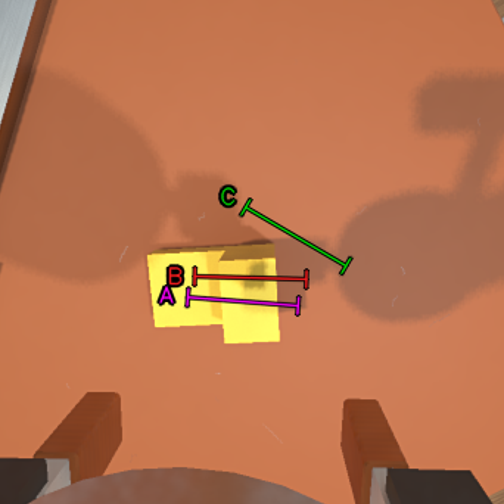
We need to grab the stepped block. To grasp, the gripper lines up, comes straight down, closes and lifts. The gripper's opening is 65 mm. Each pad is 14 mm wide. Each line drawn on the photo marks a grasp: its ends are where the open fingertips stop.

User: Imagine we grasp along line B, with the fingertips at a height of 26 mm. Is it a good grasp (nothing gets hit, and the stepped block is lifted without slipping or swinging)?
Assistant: Yes
